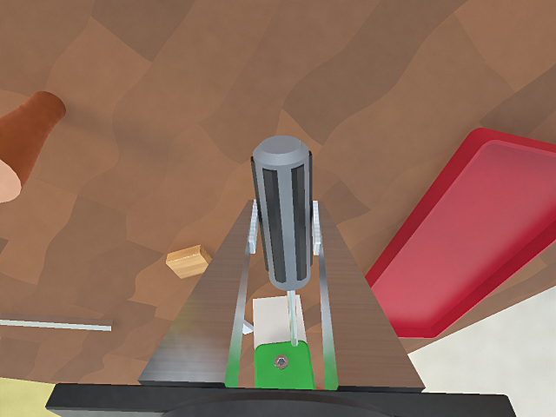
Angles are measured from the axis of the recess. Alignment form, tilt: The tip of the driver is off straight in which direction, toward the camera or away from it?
The tip is off straight by 6° toward the camera.
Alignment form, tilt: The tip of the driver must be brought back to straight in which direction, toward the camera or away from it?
The tip must be brought back 6° away from the camera.
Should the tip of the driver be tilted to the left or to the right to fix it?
The tip should be tilted to the left.
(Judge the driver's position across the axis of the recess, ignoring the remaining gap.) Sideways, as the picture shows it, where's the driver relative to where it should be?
Too far right
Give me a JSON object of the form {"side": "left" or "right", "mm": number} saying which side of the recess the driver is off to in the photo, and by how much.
{"side": "right", "mm": 9.1}
